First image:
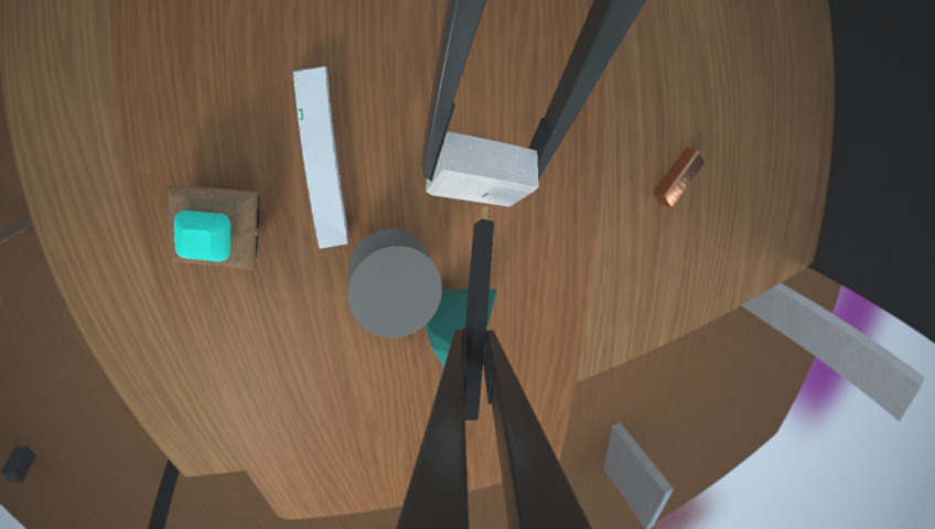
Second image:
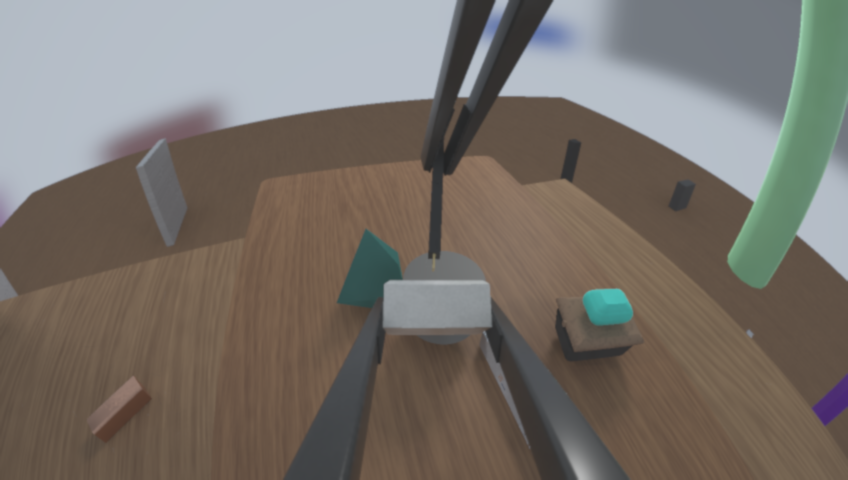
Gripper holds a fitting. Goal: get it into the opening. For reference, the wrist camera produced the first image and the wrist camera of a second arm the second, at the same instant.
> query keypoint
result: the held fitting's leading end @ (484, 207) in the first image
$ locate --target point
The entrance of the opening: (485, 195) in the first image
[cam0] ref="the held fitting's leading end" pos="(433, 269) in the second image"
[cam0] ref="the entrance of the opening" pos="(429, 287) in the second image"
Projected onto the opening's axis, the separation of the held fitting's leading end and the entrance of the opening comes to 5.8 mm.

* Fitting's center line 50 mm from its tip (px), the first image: (473, 356)
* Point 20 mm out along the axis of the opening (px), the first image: (484, 250)
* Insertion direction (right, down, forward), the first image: [0.03, -0.99, 0.16]
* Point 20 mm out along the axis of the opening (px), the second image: (429, 235)
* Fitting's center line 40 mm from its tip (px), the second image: (437, 174)
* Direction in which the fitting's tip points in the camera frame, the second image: [-0.06, 0.93, -0.37]
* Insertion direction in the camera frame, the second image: [0.00, 0.93, -0.37]
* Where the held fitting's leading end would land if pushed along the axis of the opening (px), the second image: (433, 285)
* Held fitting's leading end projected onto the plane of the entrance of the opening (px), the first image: (485, 192)

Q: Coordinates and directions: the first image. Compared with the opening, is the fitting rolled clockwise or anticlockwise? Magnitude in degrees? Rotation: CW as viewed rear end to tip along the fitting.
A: Hard to tell from this view: somewhere between 14 degrees clockwise and 27 degrees anticlockwise. A closer look or another angle would help.

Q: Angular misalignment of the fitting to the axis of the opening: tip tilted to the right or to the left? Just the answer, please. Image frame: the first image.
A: Right

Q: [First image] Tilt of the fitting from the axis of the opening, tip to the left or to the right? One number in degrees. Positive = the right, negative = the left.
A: 3

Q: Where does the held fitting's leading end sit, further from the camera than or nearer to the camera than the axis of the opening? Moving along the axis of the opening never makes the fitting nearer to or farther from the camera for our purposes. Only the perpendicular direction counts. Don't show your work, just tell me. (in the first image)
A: Nearer

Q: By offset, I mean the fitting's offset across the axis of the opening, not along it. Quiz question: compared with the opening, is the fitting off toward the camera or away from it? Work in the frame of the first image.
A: Toward it

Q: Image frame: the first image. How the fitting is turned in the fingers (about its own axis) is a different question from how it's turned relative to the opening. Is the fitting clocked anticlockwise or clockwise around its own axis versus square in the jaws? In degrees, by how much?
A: Unclear from this view: somewhere between 37 degrees clockwise and 4 degrees anticlockwise. I'd look again from closer, or from another side.

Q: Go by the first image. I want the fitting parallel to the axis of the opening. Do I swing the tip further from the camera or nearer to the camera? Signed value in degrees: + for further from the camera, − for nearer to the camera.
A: -1
